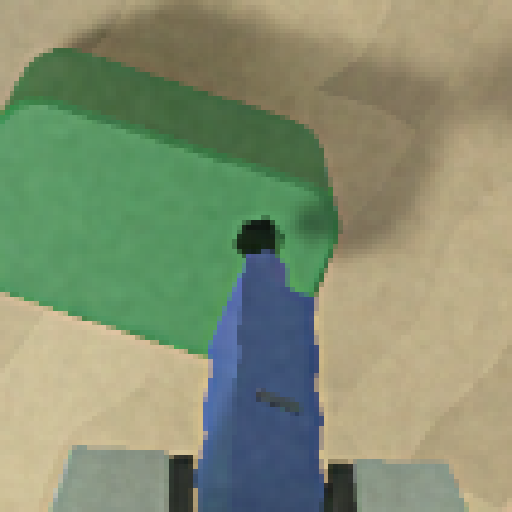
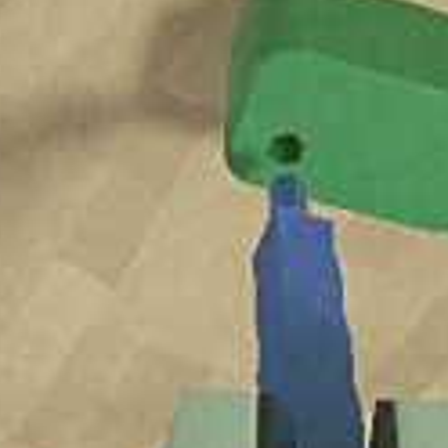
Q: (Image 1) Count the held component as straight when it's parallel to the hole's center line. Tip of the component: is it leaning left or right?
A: Right.

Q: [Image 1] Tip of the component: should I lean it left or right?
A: Left.

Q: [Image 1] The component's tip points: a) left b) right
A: b

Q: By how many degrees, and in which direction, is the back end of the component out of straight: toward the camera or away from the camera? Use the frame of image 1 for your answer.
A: 3.8°, away from the camera
